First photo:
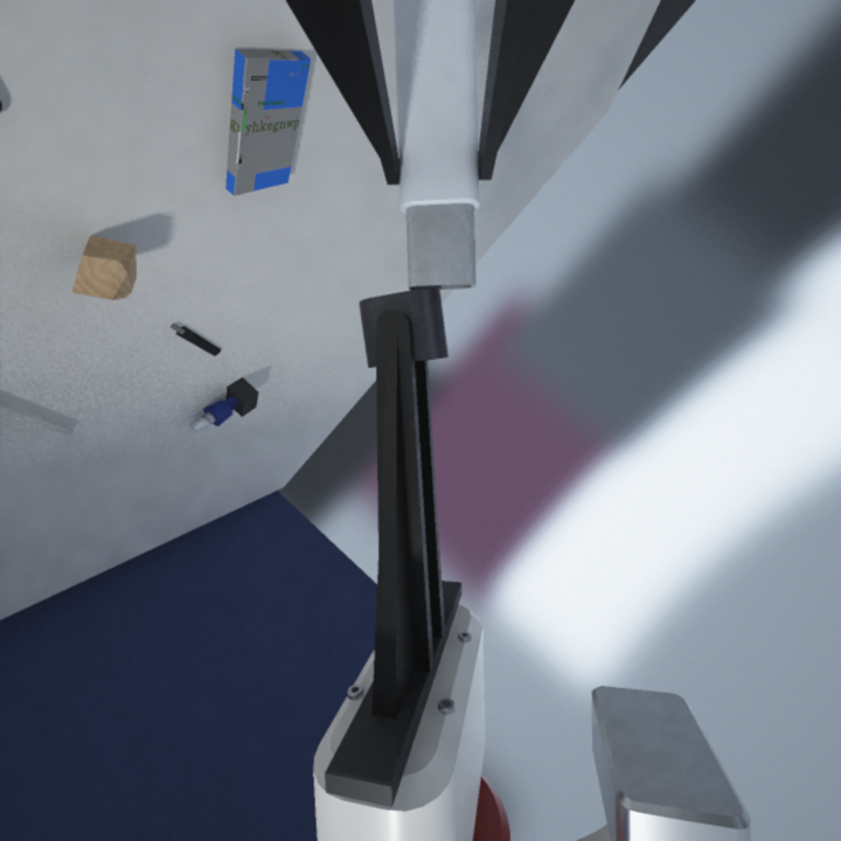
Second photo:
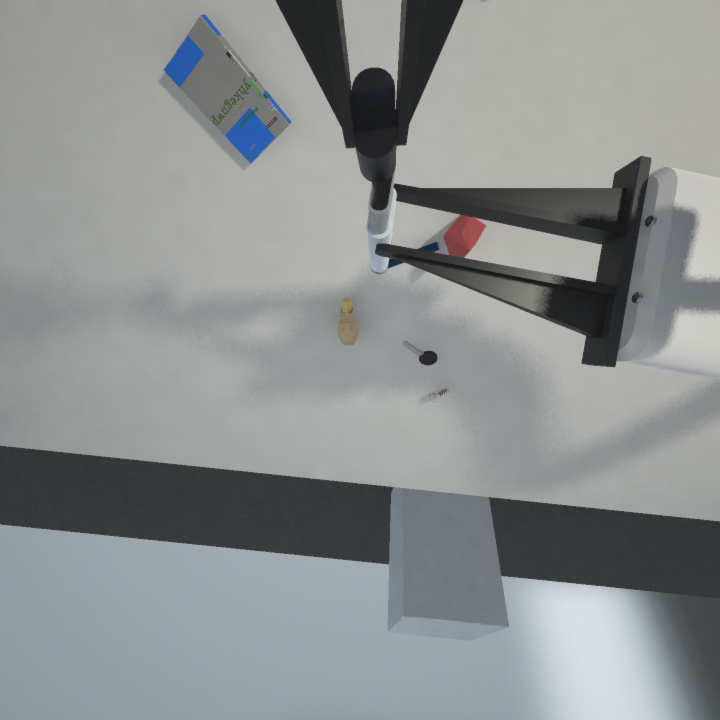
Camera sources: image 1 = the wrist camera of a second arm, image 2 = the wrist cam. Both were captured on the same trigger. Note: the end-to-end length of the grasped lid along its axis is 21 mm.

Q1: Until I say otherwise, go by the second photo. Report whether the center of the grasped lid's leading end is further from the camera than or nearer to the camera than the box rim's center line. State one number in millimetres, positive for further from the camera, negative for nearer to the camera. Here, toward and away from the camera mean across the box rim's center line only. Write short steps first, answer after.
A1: The second photo: leading end at (377, 145), box rim at (381, 186)
The first photo: leading end at (399, 296), box rim at (442, 287)
Let g be the gap along the axis, d the offset away from the second photo's camera, and s the offset to the right in the second photo
s ≈ -1.7 mm
In the second photo it looks 13.5 mm out along the axis: 0.41 g + 0.91 d + 0.01 s = 13.5
In the first photo it looks 2.2 mm out along the axis: 0.98 g + 0.04 d - 0.2 s = 2.2
Solving: g = 1.3 mm, d = 14.3 mm
Final answer: +14.3

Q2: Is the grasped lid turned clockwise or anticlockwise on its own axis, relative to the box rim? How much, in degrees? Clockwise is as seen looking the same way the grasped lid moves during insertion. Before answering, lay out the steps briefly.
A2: Across its leading end, its midline runs from (359, 146) to (395, 144)
Matched to the box rim, that would run from (359, 142) to (395, 147)
So it's rolled about 12° anticlockwise
Final answer: 12° anticlockwise

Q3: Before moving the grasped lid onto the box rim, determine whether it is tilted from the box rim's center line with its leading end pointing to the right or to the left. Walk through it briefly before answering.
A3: Leading end at (377, 145)
20 mm back along its center line: (374, 115)
If it were straight, that would be at (376, 108)
The difference has a component of 2.5 px to the left
At about 3.25 px/mm, that's 2.5 / 3.25 = 0.8 mm
Its back end leans asin(0.8 / 20) = 2° that way, so its leading end points to the right
Final answer: Right

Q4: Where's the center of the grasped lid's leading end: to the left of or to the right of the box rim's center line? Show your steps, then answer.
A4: Leading end at (377, 145), box rim at (381, 186)
Gap along the axis ≈ 1.4 mm
Pushed straight on, it lands at (377, 147)
Its miss has a component of 4.6 px to the left
Scale that way ≈ 2.74 px/mm
Offset = 4.6 / 2.74 = 1.7 mm
Final answer: Left

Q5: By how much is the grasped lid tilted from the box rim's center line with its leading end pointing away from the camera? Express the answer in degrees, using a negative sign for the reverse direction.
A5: +5

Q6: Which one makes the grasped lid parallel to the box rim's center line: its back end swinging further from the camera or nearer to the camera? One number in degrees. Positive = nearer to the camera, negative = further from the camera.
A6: -5

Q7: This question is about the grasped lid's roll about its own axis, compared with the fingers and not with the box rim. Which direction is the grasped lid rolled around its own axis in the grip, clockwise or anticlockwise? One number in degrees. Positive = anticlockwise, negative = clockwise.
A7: 0
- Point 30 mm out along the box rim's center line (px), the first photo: (445, 385)
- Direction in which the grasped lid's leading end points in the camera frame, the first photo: [-0.13, -0.99, -0.09]
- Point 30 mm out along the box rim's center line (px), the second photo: (382, 138)
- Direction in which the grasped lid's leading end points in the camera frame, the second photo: [0.07, -0.09, 0.99]
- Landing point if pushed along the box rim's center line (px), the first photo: (398, 291)

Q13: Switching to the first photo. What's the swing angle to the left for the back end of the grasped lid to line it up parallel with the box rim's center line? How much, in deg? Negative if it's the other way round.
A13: +6

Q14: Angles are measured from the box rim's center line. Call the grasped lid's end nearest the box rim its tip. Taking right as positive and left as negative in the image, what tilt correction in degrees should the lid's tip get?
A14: 6°
